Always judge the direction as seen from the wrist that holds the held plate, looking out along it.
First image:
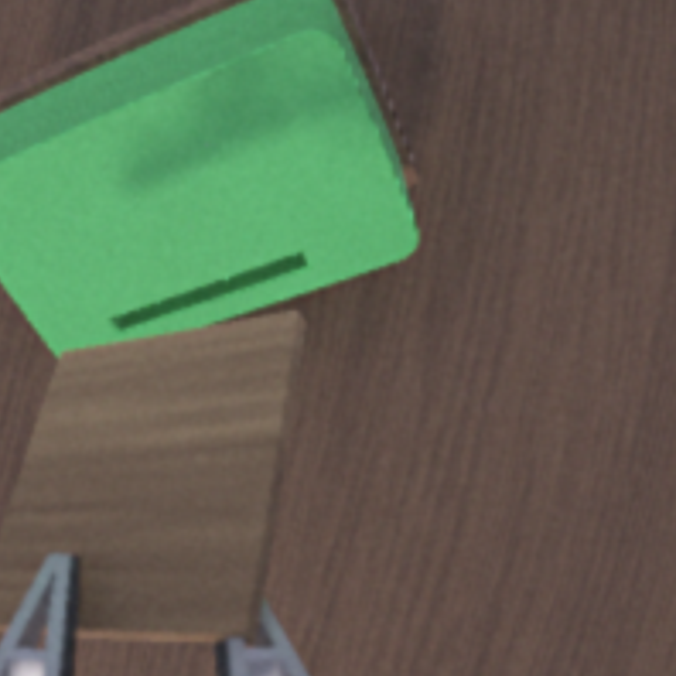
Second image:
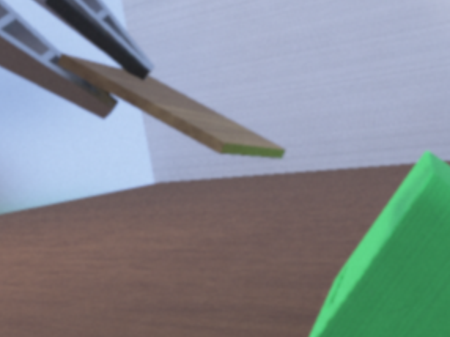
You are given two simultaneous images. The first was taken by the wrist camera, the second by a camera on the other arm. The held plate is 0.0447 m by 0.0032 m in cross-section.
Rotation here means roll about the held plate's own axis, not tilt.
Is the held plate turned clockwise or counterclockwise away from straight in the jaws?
Counterclockwise
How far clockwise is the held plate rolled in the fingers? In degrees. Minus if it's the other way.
-30
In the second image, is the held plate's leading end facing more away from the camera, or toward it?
Toward
